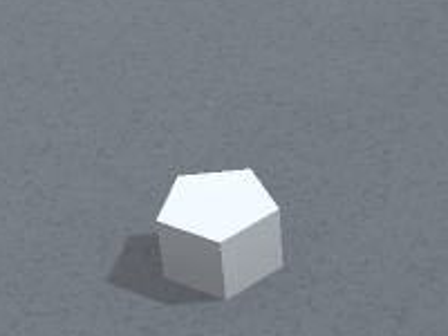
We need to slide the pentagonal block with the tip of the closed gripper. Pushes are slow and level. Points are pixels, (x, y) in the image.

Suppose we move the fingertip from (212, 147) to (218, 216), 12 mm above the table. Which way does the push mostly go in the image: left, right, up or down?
down

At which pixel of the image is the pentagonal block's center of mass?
(219, 231)

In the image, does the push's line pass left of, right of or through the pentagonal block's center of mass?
Through it

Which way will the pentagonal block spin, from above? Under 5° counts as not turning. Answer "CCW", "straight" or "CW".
straight
